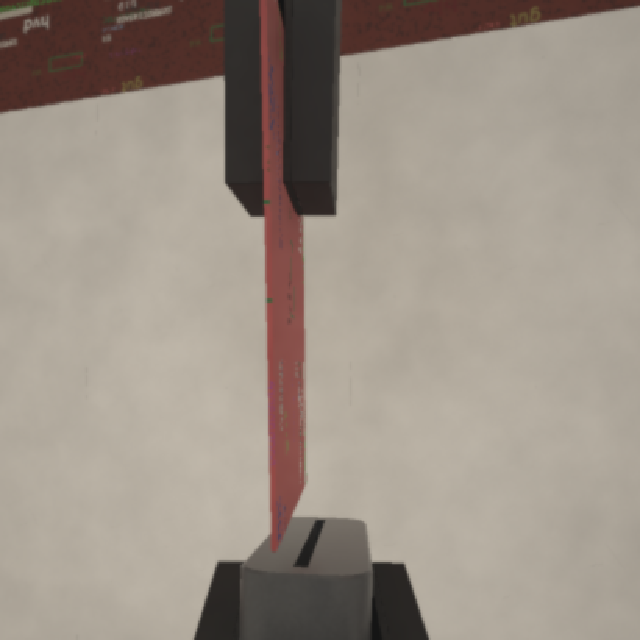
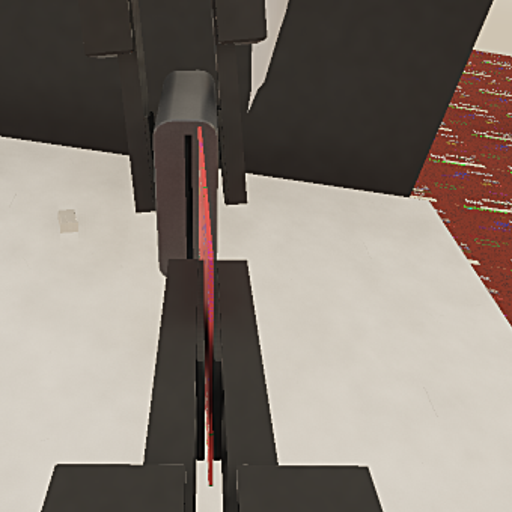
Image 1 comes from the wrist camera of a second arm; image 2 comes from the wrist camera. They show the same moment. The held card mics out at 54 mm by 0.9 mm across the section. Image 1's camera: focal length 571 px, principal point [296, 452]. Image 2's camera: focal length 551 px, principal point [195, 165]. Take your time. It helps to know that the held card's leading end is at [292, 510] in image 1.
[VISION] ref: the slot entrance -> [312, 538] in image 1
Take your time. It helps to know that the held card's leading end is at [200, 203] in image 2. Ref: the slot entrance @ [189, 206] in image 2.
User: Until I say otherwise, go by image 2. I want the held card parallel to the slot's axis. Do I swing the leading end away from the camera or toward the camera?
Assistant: Toward
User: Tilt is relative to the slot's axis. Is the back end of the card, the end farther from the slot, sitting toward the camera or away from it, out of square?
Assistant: Toward the camera
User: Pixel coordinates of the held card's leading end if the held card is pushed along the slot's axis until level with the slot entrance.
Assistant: [200, 193]
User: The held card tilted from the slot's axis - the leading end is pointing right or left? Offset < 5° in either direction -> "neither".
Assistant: neither
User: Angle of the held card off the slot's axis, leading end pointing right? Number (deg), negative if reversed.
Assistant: -1
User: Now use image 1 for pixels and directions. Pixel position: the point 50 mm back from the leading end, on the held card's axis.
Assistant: [289, 256]
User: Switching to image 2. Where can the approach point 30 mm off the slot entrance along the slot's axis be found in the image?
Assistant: [186, 257]
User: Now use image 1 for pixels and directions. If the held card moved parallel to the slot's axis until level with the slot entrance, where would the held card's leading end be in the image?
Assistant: [291, 541]
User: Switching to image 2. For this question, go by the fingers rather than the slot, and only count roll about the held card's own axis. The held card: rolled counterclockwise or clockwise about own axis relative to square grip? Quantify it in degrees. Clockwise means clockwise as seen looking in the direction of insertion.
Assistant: 0°
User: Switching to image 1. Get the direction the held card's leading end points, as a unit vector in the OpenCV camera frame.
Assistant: [0.01, 0.99, 0.15]
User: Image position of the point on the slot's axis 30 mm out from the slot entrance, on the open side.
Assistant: [317, 397]
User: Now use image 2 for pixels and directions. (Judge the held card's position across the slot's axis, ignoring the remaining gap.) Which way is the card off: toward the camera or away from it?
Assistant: Toward the camera, 5.3 mm.
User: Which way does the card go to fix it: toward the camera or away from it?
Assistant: Away from the camera, 5.3 mm.
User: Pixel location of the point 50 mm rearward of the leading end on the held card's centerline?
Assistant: [204, 282]
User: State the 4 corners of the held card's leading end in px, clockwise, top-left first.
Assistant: [198, 130], [201, 130], [201, 269], [199, 269]
